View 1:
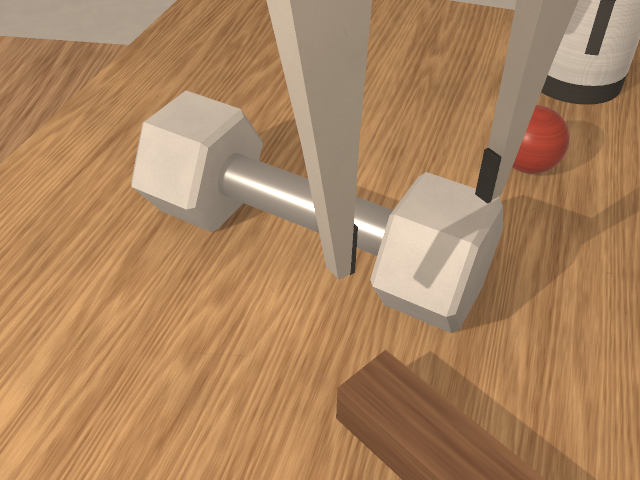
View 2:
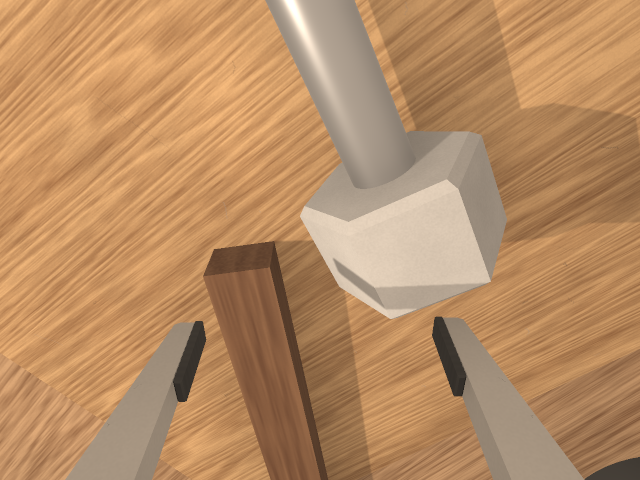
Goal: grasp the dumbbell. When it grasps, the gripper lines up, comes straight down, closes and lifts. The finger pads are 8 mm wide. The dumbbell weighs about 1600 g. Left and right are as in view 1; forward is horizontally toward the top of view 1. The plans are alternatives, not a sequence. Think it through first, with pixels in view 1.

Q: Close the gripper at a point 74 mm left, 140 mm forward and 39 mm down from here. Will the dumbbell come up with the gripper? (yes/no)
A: Open fingertips: (207, 135) and (309, 97)
Their height above the table: 35 mm
Way in: a finger hits the dumbbell at (202, 100).
Answer: no

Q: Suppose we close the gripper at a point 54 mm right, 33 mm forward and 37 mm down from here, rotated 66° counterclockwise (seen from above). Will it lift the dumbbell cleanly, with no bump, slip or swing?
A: Open fingertips: (490, 195) and (549, 296)
Their height above the table: 38 mm
Way in: clear.
The fingers overlap it by 4 mm from their tips.
They only catch its edge, so the first finger pushes it aside.
Answer: No.
